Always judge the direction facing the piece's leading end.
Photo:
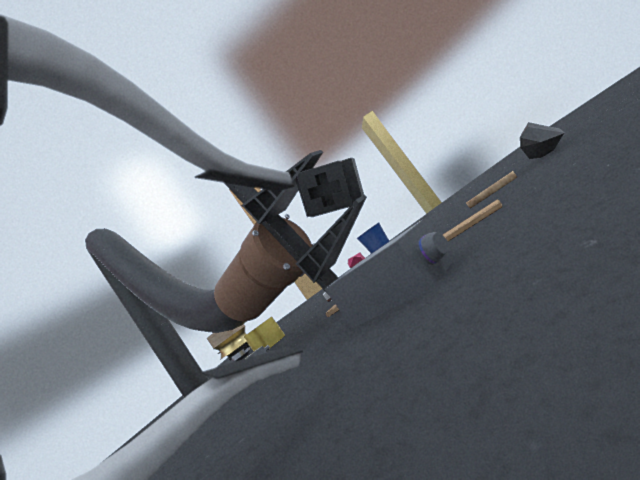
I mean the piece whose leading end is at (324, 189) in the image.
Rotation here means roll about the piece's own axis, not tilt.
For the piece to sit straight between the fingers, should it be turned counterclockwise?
Yes
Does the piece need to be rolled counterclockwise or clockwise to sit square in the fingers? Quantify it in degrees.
Counterclockwise, 29°
